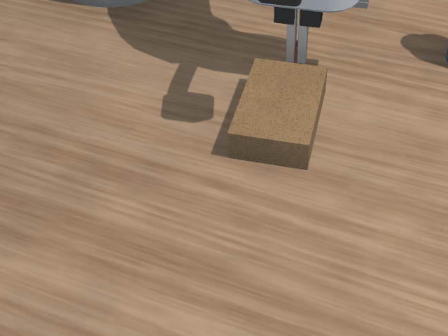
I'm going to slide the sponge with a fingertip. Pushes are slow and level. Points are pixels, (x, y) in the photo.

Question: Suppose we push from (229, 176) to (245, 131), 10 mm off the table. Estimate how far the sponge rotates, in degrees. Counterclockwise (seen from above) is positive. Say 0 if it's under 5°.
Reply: -9
